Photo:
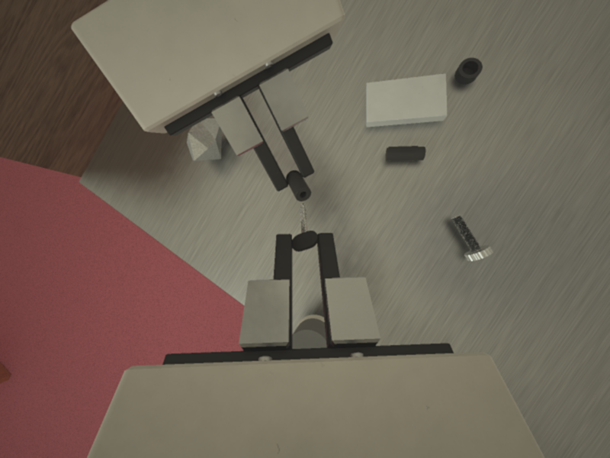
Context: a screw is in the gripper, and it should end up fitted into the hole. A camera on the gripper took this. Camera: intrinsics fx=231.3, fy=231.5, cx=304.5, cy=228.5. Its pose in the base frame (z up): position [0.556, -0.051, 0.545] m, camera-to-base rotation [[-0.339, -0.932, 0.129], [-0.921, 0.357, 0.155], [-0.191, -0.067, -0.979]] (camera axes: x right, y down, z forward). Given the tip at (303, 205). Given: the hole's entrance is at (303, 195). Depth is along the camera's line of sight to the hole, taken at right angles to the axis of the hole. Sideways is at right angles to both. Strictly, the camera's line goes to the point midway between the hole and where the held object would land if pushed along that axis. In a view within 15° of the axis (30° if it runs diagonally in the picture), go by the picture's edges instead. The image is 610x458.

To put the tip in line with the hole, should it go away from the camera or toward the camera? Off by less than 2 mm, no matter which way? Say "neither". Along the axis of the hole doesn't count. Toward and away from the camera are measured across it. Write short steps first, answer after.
Tip at (303, 205), hole at (303, 195)
Gap along the axis ≈ 4.3 mm
Pushed straight in, it lands at (301, 201)
Its miss has a component of 4.6 px away from the camera
Scale that way ≈ 1.06 px/mm
Offset = 4.6 / 1.06 = 4.3 mm
Answer: toward
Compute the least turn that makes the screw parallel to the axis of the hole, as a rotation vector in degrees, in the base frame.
[10, -7, 13]
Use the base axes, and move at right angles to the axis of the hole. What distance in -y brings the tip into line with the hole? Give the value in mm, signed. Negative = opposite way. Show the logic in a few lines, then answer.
Move right ≈ 3.7 mm, along [0.14, -0.99, -0.08]
Move away from the camera ≈ -4.3 mm, along [-0.52, 0.00, -0.85]
y: 3.7 × -0.99 + -4.3 × 0.0 = -3.7 mm
Answer: 3.7
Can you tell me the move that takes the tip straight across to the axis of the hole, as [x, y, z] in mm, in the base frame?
[2.8, -3.7, 3.4]
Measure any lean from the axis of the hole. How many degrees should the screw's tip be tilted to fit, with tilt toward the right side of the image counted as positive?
-16°
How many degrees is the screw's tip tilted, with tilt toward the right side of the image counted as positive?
16°
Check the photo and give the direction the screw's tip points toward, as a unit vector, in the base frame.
[0.78, -0.12, -0.61]
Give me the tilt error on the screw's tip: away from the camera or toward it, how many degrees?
Away from the camera, 7°
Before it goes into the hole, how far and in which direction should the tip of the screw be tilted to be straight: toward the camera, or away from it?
7° toward the camera
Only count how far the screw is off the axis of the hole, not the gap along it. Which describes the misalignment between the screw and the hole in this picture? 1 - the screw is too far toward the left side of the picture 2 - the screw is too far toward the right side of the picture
1
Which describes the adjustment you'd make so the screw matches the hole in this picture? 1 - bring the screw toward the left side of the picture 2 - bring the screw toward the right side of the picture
2
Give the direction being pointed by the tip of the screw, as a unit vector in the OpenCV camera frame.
[-0.04, -0.73, 0.68]
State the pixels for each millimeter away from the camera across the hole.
1.1
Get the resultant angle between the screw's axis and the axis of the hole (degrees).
18 degrees
